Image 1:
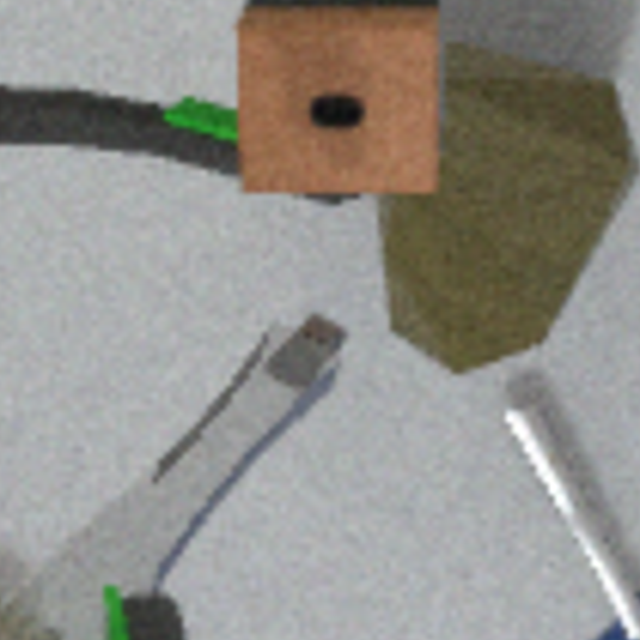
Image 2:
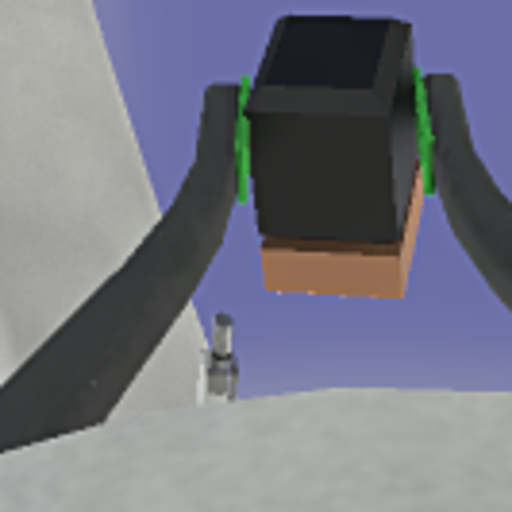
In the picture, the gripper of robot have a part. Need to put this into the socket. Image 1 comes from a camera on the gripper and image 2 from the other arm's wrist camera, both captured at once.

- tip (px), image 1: (326, 329)
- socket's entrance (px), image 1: (336, 111)
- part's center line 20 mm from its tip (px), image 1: (217, 451)
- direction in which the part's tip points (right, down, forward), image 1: [0.47, -0.43, 0.77]
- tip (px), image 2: (223, 320)
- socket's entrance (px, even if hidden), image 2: (347, 245)
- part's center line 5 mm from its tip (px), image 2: (219, 363)
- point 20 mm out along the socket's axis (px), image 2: (361, 391)
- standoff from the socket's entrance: 10.9 mm
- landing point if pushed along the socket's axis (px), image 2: (212, 239)
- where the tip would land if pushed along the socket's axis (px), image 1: (335, 281)
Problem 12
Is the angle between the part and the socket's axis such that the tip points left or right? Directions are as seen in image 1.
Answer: right
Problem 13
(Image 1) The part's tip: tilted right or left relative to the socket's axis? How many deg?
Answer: 18 degrees right
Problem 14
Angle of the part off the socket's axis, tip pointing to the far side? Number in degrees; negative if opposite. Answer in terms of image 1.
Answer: -11
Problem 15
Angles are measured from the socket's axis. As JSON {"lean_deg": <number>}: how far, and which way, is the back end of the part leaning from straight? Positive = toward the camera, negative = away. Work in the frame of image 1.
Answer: {"lean_deg": -11}
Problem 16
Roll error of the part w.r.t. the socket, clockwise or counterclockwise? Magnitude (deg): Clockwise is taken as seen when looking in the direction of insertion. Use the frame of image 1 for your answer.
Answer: Hard to tell from this view: probably between 23 degrees clockwise and 9 degrees counterclockwise. I'd look again from closer, or from another side.
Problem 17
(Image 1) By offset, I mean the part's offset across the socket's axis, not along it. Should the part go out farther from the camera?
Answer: No
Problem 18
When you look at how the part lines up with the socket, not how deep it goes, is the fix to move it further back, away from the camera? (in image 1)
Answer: No
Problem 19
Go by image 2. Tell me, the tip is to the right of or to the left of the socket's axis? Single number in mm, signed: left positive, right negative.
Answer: 13.9
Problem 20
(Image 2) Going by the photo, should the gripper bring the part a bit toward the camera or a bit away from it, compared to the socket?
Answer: A bit toward the camera, 3.8 mm.
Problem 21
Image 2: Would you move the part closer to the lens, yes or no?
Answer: Yes
